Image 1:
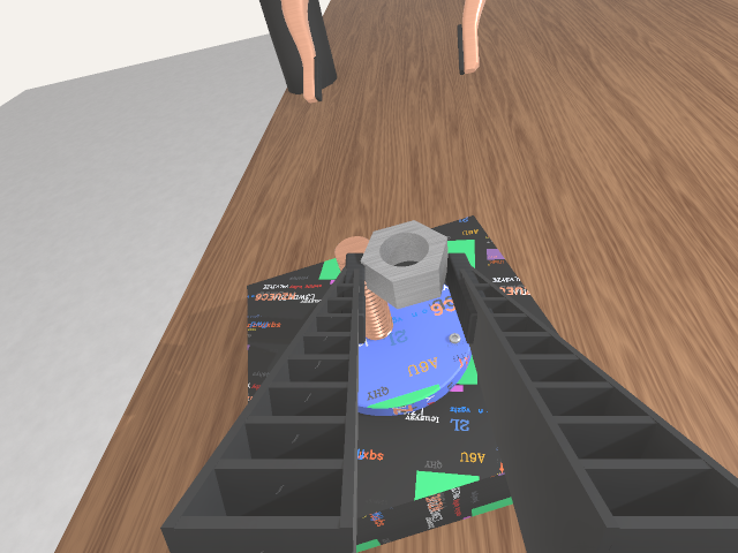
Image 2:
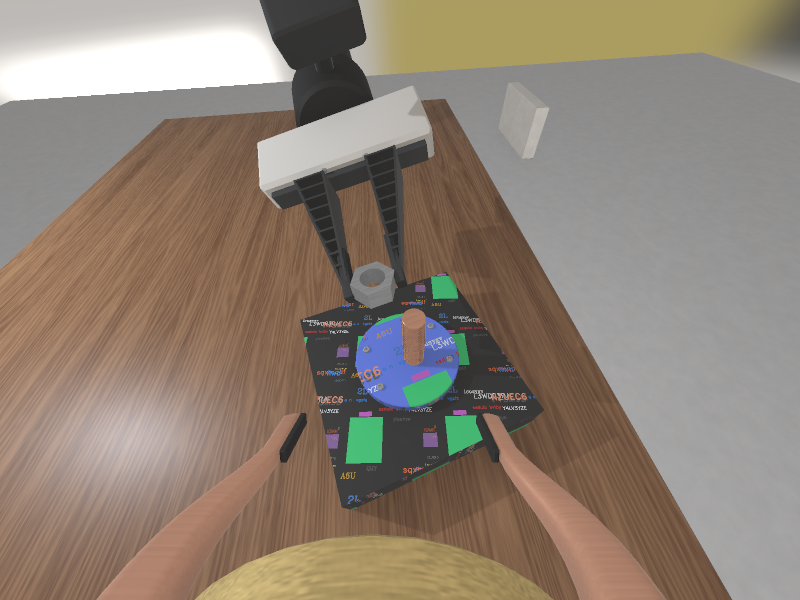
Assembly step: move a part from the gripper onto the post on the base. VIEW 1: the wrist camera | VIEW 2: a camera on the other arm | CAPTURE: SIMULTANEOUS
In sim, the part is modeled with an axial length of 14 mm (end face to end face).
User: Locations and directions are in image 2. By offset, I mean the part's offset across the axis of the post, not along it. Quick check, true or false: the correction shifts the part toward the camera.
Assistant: True
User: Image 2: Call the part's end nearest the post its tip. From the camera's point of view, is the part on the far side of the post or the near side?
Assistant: The far side
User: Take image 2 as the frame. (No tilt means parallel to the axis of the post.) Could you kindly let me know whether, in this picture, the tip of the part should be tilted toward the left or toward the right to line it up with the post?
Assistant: The tip should be tilted toward the left.
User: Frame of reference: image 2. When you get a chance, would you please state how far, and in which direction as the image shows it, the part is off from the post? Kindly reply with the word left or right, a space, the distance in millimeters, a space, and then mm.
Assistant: left 23.2 mm
